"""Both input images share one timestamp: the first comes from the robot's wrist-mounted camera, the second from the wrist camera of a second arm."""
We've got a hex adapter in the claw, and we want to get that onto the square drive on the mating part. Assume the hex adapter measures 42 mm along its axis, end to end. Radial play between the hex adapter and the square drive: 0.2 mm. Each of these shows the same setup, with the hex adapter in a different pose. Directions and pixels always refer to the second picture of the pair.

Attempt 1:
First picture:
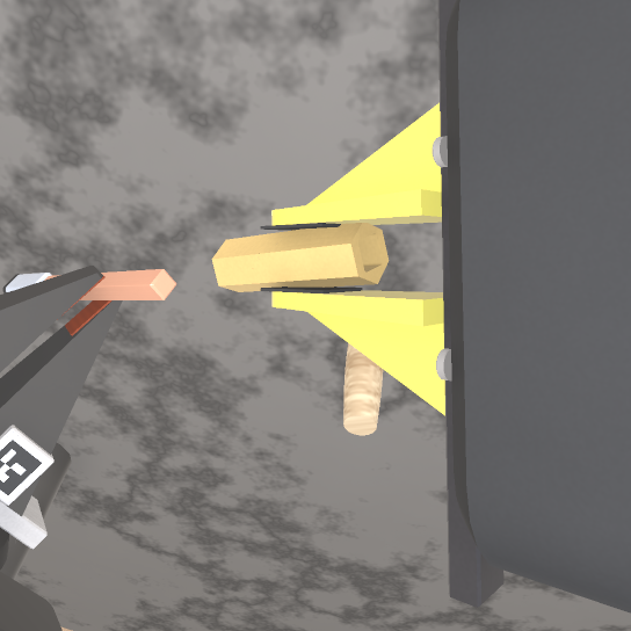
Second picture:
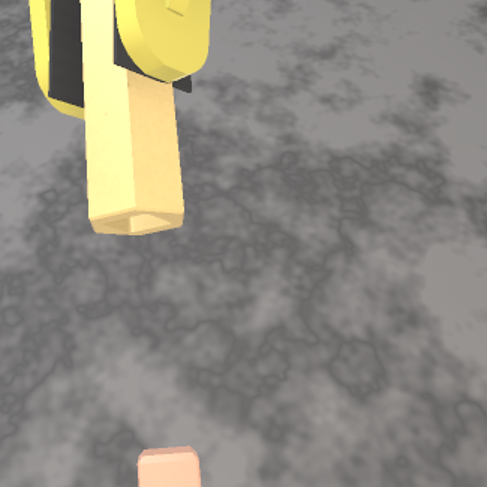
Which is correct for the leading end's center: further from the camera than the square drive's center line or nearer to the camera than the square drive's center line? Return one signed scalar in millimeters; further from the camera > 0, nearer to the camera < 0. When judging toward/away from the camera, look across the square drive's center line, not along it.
4.1
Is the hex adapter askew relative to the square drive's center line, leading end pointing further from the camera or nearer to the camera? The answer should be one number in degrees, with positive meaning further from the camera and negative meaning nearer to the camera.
-2
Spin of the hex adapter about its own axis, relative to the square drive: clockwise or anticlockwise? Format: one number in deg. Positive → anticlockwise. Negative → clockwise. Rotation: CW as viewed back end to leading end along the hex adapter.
-30
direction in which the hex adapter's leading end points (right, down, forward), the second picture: [0.07, 0.93, -0.35]

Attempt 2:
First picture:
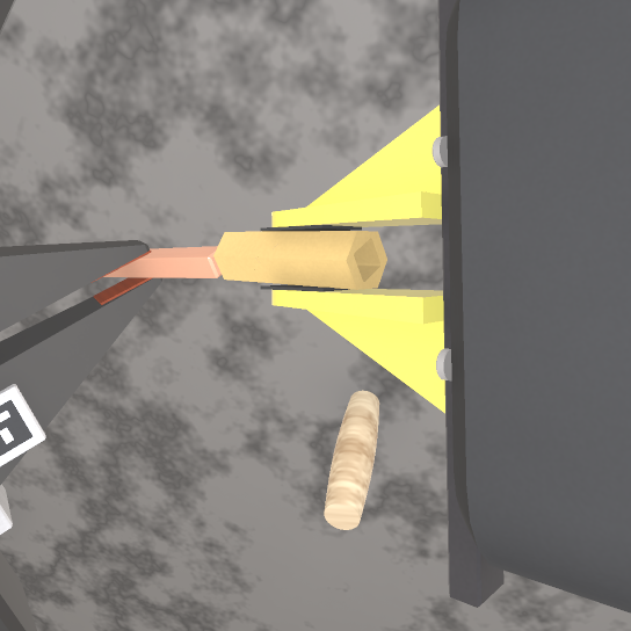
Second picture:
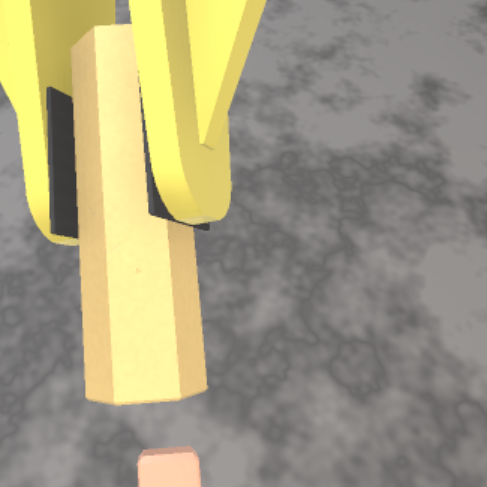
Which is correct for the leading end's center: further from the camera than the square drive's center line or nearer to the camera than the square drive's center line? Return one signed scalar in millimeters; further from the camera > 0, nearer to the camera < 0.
0.0
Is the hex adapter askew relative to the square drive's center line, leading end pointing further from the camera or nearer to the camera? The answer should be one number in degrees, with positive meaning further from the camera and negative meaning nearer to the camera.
4
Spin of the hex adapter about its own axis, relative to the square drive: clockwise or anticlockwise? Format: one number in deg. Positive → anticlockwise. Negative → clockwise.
2
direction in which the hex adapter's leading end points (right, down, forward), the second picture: [0.07, 0.97, -0.24]

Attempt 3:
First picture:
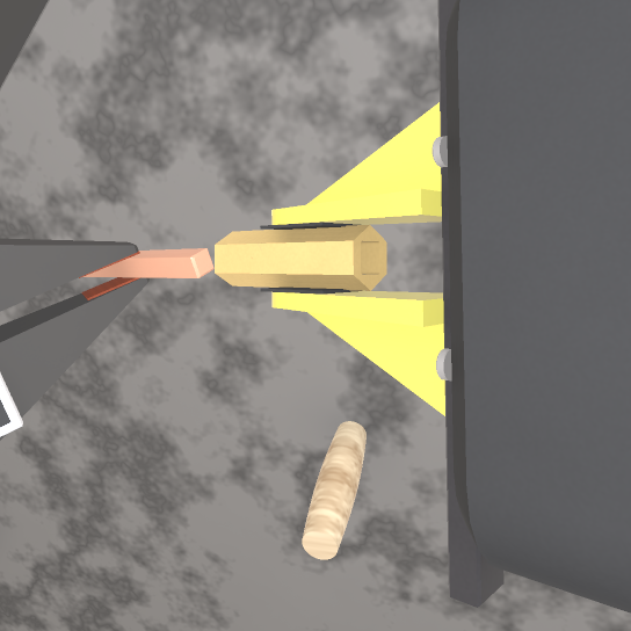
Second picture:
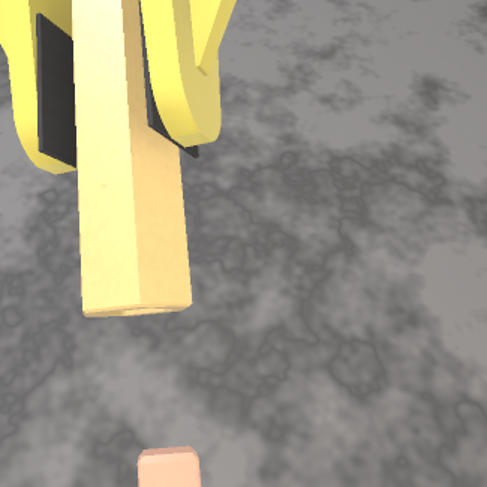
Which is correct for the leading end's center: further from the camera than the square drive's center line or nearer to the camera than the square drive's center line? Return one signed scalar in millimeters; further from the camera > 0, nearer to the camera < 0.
-2.6
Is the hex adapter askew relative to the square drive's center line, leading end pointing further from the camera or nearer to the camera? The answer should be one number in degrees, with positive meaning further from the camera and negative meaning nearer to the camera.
0
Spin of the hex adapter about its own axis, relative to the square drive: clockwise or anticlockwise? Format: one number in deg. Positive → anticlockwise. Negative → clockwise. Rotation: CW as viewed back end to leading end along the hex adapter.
-24
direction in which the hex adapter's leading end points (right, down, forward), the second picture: [0.07, 0.95, -0.31]

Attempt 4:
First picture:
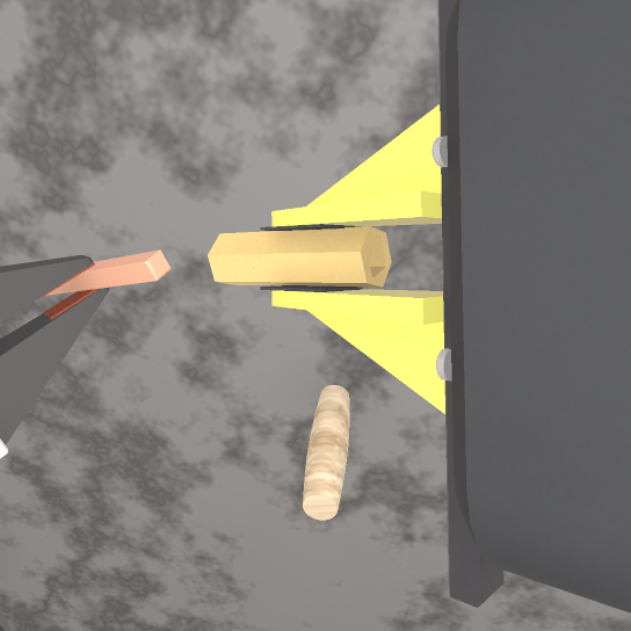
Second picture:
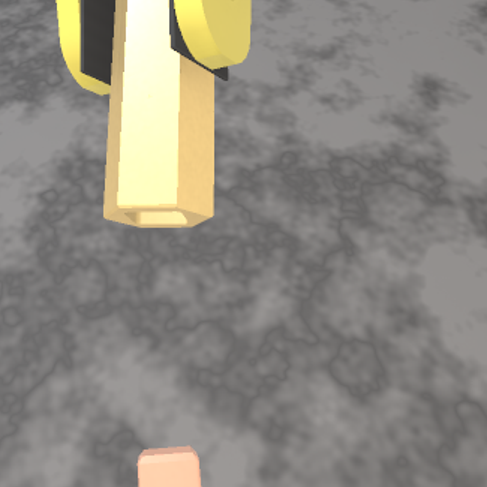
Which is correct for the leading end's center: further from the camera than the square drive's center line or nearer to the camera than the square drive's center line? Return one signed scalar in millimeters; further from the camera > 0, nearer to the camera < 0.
-0.8
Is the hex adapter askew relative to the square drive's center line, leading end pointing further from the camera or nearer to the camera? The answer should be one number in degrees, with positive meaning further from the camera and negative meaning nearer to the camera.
0
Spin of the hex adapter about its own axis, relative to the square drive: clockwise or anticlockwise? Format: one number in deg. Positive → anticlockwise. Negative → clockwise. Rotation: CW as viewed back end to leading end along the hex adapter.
-11
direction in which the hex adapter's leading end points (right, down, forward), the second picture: [-0.03, 0.95, -0.31]

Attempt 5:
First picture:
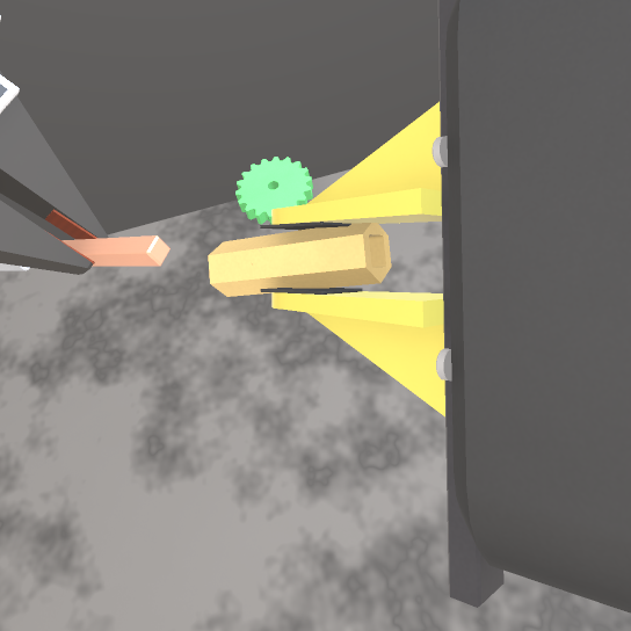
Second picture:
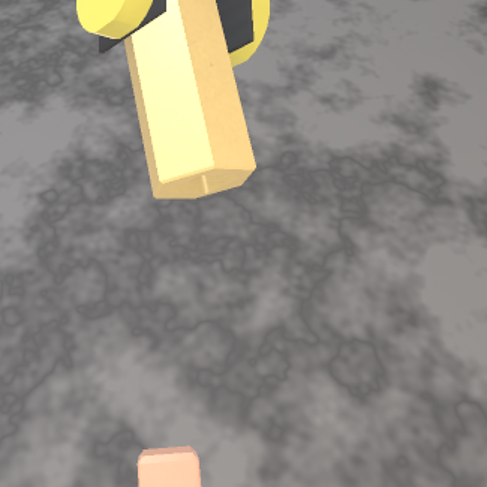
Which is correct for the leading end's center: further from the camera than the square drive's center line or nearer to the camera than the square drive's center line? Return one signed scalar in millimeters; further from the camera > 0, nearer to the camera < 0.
-0.2
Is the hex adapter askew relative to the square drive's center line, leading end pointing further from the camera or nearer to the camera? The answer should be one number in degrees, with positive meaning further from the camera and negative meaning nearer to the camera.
1
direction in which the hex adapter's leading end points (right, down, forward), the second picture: [0.18, 0.94, -0.31]
